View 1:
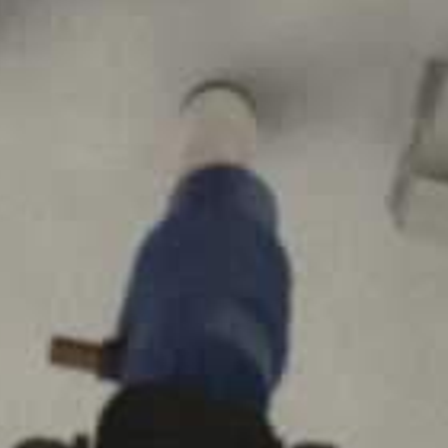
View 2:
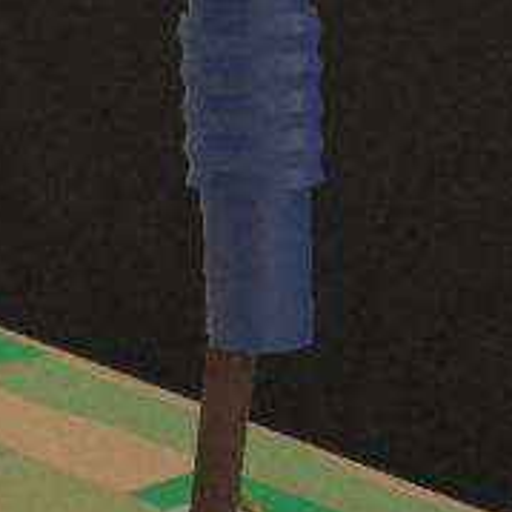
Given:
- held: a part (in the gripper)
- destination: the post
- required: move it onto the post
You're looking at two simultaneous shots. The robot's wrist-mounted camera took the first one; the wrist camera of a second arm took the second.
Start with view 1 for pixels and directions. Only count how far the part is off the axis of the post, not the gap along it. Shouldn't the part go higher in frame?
No
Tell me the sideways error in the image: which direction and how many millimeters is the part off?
Right, 1 mm
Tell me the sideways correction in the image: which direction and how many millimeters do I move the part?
Left, 1 mm
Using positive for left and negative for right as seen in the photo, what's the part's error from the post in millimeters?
-1 mm
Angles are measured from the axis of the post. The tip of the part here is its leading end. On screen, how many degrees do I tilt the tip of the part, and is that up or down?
9°, down
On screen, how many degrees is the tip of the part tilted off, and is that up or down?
9°, up
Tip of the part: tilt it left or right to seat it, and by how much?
Left by 3°
